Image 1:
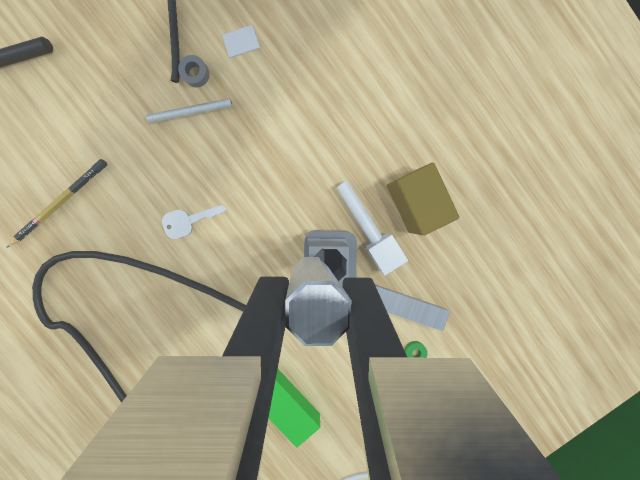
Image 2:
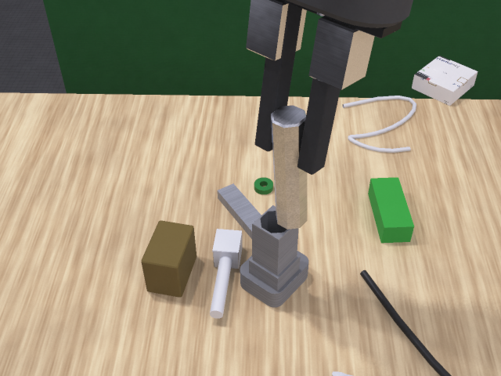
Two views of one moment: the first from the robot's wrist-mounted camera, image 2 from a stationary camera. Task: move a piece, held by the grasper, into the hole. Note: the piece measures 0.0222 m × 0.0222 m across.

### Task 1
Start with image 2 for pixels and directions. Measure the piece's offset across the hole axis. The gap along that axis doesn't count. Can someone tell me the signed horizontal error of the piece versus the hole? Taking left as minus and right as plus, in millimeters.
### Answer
+12 mm
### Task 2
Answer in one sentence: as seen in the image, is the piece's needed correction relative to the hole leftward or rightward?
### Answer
Its needed correction is leftward.
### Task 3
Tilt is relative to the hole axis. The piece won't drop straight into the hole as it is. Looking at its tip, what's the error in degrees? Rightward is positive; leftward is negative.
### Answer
+3°
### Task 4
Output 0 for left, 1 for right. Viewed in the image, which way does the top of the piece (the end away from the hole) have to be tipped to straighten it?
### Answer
1
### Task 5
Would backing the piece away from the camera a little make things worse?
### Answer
No
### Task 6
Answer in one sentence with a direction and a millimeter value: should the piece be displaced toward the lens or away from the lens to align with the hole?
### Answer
It should be displaced 3 mm away from the lens.
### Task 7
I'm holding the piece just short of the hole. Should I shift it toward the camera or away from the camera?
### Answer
I should shift it away from the camera.
